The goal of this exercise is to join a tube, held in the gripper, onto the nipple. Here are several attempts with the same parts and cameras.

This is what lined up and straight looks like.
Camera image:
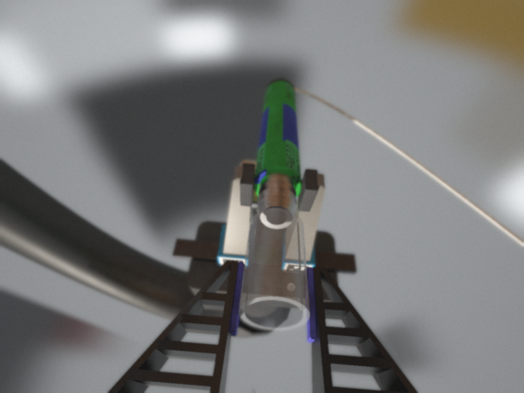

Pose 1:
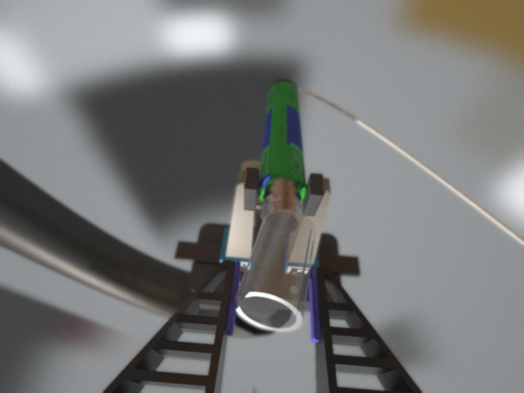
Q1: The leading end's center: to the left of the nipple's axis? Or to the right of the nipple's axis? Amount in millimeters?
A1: 2.6 mm right

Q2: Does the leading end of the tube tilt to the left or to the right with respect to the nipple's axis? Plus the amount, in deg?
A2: 11° right

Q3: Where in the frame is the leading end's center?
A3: [289, 228]

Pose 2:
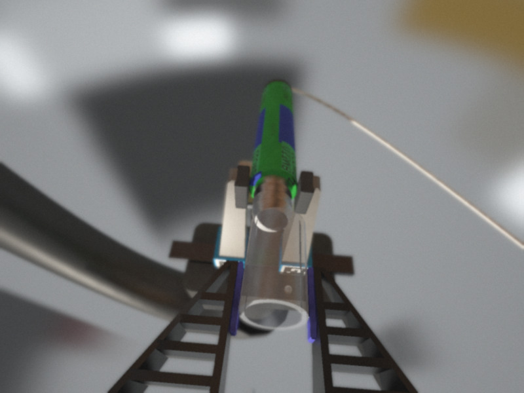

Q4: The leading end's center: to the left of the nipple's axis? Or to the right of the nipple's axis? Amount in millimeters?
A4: 2.4 mm right

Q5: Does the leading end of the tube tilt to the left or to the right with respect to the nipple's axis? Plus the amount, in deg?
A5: 2° right

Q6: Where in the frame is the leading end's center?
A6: [278, 225]

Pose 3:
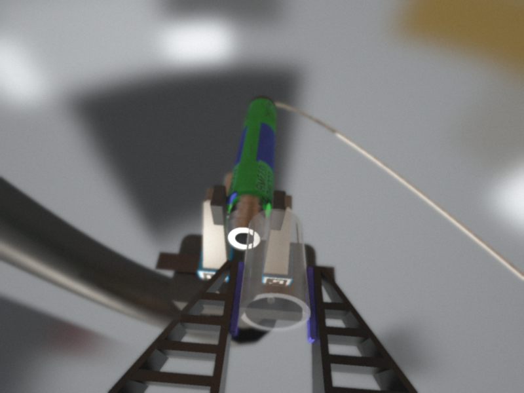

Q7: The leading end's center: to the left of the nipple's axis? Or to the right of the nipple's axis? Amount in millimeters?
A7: 10.9 mm right

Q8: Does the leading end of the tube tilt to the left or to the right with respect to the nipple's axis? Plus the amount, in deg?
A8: 0°

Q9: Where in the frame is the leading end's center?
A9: [275, 228]

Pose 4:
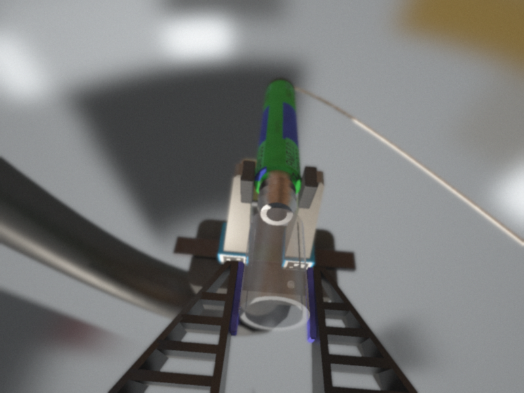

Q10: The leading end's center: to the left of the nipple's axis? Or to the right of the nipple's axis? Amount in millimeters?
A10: 0.1 mm right

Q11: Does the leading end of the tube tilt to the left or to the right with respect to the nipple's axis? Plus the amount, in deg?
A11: 0°

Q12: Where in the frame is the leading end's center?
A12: [276, 226]

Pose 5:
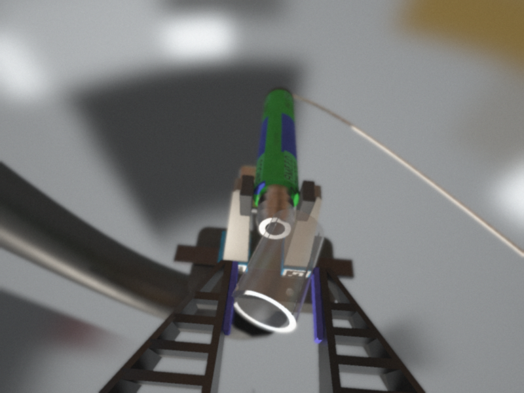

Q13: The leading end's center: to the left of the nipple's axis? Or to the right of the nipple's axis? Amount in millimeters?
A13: 7.9 mm right

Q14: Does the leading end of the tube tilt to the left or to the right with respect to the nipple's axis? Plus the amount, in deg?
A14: 19° right

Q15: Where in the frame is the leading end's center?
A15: [297, 228]

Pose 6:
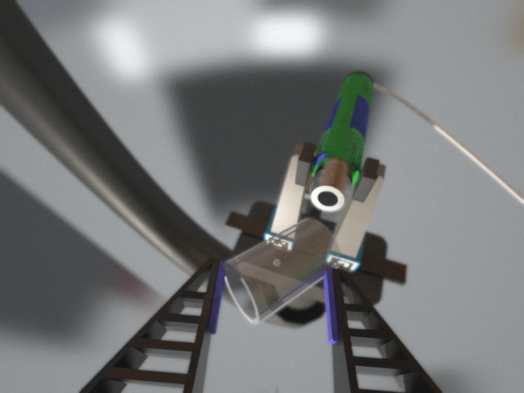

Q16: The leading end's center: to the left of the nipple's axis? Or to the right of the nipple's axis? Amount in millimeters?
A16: 1.0 mm right

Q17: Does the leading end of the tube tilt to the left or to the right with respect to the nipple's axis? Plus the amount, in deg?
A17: 34° right

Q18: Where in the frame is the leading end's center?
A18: [319, 243]

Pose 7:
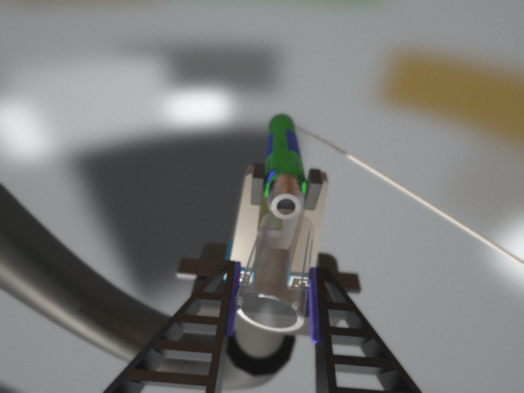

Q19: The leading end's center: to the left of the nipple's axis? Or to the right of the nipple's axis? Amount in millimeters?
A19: 0.1 mm right

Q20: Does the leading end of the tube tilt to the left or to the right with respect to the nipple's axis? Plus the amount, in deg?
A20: 12° right

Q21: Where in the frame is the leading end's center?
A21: [287, 228]
